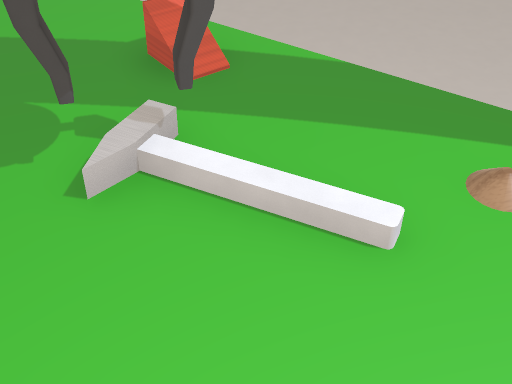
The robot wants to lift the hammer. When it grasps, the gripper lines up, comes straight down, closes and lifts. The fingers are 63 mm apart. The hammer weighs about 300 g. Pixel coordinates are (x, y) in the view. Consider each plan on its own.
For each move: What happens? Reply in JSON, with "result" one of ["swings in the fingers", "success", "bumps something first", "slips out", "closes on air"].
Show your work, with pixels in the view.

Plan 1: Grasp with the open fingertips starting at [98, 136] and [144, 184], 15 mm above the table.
Way in: clear.
The fingers overlap it by 7 mm from their tips.
Width at the pads: 27 mm
Once gripped, the pads press on it about 15° from head-on.
Weight: about 300 g
Center of mass: [148, 146], 24 mm horizontally from the middle of where it's gripped
The pads can hold that.
Answer: {"result": "success"}

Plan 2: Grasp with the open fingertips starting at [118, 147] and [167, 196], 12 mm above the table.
Way in: a finger hits the hammer at [122, 123].
Answer: {"result": "bumps something first"}
